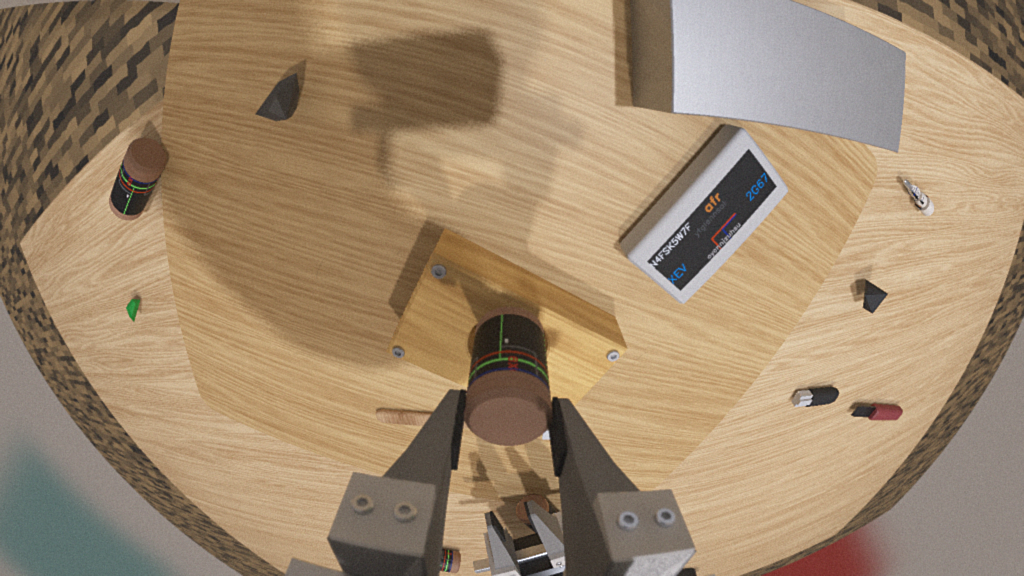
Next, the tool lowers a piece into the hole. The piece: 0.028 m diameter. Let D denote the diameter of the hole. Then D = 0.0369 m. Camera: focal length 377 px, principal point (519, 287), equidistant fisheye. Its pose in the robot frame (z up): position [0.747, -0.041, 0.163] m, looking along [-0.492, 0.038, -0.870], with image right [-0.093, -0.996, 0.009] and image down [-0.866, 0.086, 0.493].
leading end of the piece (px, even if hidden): (509, 332)
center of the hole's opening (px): (507, 347)
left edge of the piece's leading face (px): (480, 331)
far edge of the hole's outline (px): (506, 377)
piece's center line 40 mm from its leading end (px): (508, 404)
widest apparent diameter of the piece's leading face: 58 px
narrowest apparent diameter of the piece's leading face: 47 px
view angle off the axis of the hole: 38.7°
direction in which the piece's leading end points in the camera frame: [-0.01, -0.49, 0.87]
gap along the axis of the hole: 9.5 mm
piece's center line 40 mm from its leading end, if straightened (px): (508, 404)

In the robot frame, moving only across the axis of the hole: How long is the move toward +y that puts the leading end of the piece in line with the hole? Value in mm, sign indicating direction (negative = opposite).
2.8

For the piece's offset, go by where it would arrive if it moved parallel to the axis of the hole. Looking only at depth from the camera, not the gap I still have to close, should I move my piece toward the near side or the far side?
Toward the far side.

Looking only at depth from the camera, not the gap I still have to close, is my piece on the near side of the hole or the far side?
It's on the near side.

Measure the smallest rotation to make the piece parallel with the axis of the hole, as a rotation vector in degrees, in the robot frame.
[0, 0, 0]

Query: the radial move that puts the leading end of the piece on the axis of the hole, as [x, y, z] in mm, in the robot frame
[-15.3, 2.8, 0.0]
